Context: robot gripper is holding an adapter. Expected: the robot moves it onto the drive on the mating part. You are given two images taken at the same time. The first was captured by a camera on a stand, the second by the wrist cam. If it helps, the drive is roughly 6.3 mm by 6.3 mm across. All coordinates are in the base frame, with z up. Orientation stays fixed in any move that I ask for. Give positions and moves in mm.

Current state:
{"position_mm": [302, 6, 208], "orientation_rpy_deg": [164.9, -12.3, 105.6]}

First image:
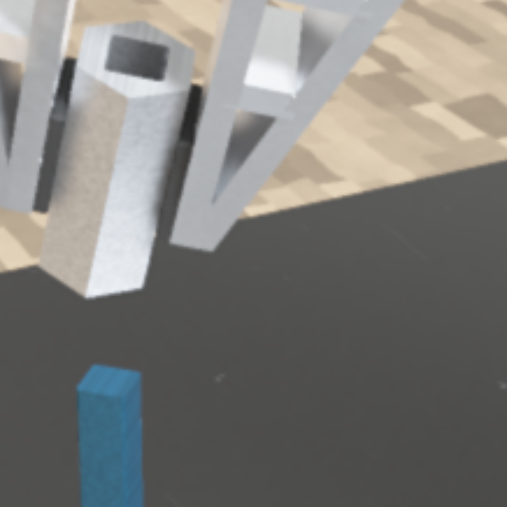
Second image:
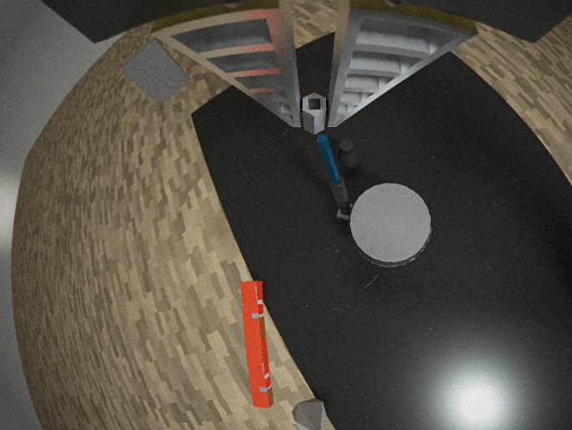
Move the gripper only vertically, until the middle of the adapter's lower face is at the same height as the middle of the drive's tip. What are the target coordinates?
[302, 6, 191]
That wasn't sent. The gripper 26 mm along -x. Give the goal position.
[276, 6, 208]
